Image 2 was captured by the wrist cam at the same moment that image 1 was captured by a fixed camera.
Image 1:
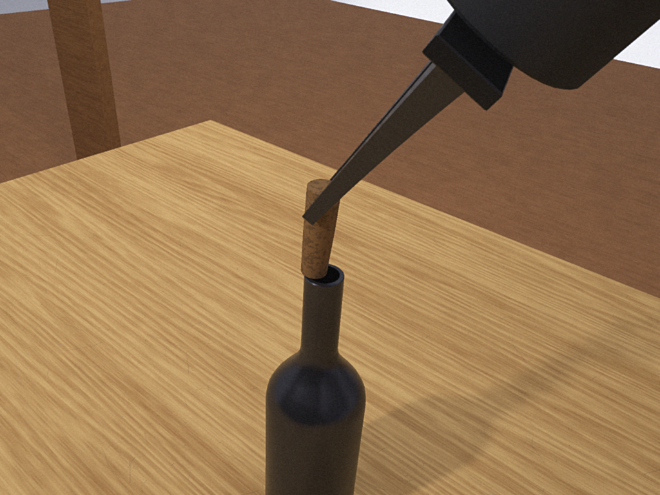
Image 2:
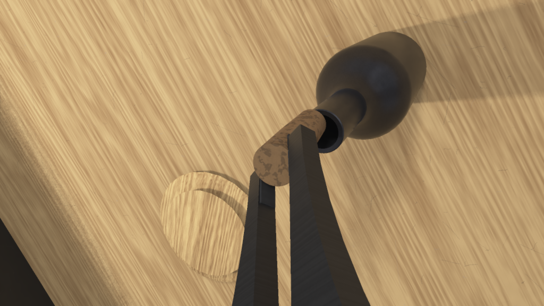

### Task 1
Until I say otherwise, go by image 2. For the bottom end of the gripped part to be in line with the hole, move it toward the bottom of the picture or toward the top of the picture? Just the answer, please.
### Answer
down
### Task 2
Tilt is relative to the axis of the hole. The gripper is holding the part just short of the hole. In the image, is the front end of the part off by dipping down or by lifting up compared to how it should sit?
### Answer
up
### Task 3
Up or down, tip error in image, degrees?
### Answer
Up 3°
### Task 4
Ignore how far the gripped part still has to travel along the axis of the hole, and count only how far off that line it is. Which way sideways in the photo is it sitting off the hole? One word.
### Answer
left
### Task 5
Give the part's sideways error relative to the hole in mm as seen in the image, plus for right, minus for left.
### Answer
-4 mm
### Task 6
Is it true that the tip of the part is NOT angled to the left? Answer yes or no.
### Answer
no
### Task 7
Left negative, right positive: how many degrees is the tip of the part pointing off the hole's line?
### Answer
-3°
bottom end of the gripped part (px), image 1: (313, 270)
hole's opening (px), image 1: (324, 274)
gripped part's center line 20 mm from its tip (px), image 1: (318, 233)
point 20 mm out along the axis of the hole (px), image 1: (326, 236)
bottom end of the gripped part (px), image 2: (311, 123)
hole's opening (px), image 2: (321, 131)
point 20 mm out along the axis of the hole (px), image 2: (304, 147)
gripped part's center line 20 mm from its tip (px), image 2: (296, 140)
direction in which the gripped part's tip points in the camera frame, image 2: [0.36, -0.36, 0.86]
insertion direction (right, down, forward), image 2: [0.40, -0.31, 0.86]
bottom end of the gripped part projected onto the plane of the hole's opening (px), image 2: (311, 123)
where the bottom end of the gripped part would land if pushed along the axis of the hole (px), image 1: (313, 271)
